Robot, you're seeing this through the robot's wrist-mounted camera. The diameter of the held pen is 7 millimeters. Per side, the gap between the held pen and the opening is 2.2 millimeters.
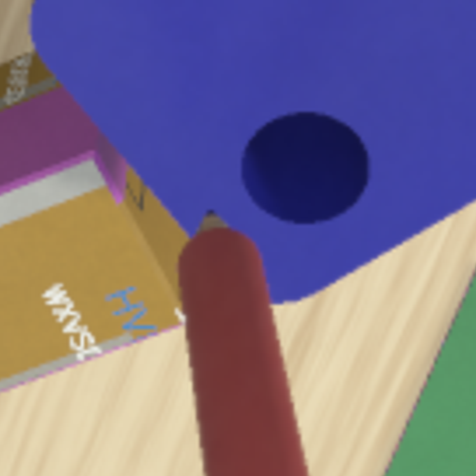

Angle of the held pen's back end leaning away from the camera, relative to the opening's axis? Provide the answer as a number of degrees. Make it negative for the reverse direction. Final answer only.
-11
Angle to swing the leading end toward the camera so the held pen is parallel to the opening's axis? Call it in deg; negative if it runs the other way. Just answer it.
11
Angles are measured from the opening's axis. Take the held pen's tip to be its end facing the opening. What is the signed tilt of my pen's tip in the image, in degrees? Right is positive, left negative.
-5°
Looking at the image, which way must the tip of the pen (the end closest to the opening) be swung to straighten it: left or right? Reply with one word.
right
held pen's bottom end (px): (210, 213)
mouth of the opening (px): (305, 168)
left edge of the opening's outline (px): (241, 167)
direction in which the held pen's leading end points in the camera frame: [0.00, -0.35, 0.94]
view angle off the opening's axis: 29°
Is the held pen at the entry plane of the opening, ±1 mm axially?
no
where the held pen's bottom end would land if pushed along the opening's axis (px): (212, 176)
